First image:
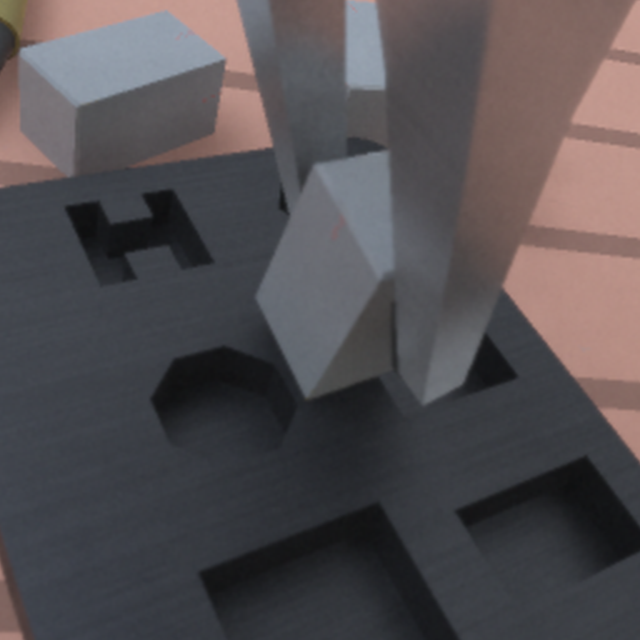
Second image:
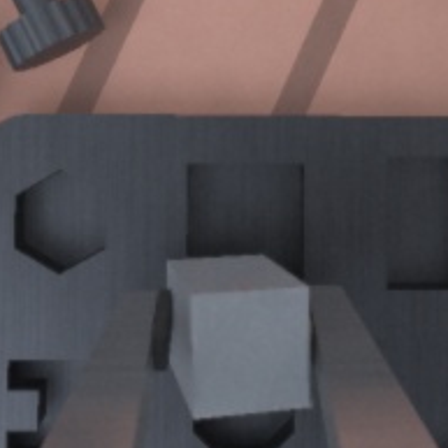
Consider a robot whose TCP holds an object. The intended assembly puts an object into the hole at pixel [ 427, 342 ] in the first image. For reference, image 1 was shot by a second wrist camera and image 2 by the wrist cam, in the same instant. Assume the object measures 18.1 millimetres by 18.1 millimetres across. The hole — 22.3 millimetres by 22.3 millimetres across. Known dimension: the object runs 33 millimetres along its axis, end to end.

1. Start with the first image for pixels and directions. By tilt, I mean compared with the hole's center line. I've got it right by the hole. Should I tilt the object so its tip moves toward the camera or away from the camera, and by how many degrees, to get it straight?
Tip toward the camera, 7°
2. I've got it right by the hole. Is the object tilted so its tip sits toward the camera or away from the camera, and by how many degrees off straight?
Tip away from the camera, 7°
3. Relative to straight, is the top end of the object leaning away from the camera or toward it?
It leans 7 degrees toward the camera.
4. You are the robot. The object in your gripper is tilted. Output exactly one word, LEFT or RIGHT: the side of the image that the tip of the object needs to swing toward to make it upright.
RIGHT
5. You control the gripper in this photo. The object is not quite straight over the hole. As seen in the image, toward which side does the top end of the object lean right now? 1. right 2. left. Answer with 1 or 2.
1
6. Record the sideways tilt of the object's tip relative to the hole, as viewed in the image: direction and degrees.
Left, 8°
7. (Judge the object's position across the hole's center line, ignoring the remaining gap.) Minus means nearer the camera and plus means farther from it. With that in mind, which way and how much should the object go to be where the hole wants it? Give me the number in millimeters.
+7.2 mm
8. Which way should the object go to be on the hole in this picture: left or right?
right
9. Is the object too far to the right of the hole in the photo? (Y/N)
N
